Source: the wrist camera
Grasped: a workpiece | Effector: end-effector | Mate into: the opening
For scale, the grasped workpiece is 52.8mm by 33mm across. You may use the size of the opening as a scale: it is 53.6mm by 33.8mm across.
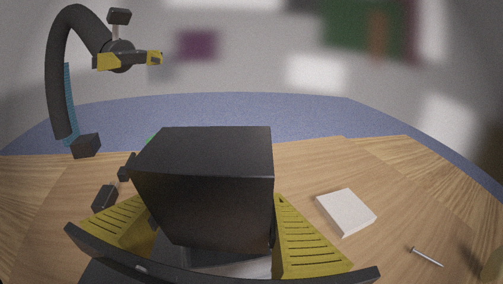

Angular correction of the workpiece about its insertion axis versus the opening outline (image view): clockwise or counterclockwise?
counterclockwise
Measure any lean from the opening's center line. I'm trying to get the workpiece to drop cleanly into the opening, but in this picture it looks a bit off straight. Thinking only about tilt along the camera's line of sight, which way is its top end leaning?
Toward the camera
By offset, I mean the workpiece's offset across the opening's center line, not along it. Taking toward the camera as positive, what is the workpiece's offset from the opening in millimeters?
-1 mm
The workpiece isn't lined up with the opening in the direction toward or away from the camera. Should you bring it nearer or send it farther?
Nearer
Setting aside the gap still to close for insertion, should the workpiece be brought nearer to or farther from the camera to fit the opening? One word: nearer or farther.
nearer
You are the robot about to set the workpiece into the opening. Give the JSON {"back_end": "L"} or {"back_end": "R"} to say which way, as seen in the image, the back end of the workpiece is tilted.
{"back_end": "L"}
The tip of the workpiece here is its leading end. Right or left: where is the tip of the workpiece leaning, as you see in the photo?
right
